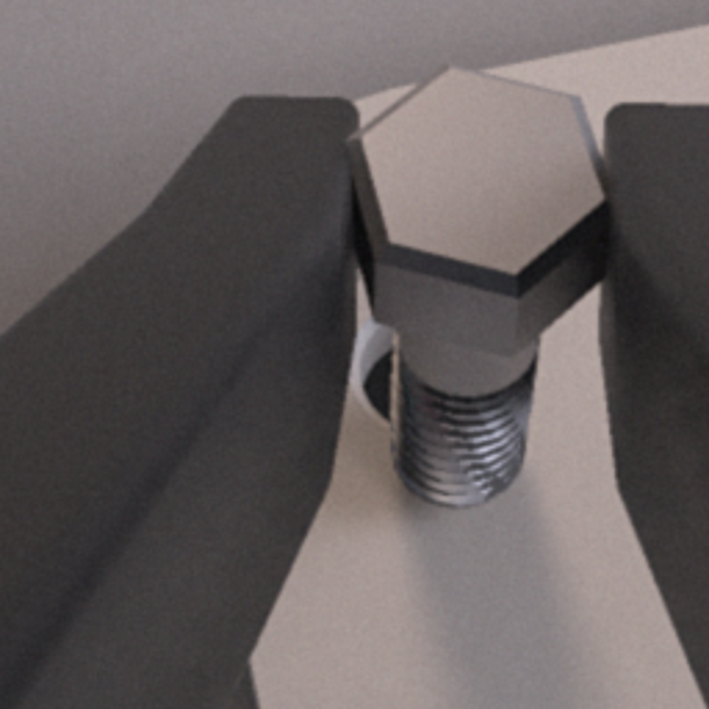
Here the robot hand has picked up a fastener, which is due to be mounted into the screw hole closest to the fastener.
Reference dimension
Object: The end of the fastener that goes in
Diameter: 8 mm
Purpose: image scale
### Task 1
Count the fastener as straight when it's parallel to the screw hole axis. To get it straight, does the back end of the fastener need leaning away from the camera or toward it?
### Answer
Toward the camera

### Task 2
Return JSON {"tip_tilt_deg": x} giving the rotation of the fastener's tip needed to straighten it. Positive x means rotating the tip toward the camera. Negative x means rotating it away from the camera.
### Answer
{"tip_tilt_deg": -2}

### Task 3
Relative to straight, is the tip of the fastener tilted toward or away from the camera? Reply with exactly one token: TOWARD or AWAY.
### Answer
TOWARD

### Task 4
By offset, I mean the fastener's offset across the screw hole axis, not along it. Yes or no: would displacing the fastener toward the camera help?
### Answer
No

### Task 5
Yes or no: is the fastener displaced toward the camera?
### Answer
Yes

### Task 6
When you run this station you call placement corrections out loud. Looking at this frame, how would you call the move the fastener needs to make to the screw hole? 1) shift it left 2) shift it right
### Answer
1
